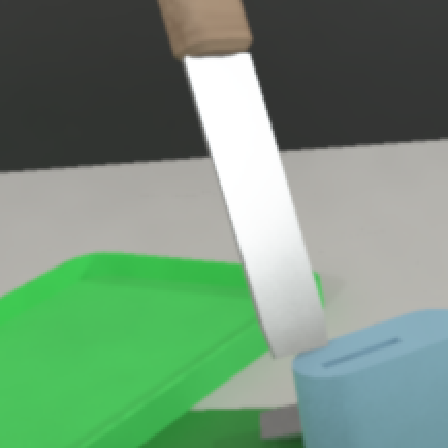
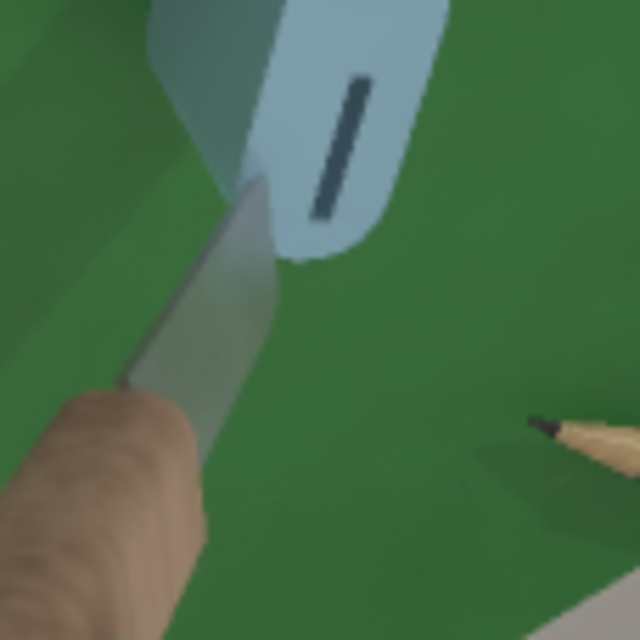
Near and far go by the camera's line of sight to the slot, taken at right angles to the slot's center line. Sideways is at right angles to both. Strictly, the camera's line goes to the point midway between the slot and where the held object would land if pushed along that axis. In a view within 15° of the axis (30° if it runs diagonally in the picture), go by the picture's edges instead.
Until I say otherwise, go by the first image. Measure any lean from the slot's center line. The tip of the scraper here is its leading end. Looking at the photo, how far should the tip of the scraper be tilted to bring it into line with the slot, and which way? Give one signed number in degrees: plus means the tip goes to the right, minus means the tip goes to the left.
-7°
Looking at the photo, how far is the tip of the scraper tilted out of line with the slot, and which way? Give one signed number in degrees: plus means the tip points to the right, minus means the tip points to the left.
7°
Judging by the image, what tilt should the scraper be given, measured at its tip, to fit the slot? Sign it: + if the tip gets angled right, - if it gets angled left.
-7°
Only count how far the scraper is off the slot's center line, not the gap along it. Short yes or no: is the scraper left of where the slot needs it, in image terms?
Yes
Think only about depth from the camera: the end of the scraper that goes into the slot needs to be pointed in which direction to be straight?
Away from the camera
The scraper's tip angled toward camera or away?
toward
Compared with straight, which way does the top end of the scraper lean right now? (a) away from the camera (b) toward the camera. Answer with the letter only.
a
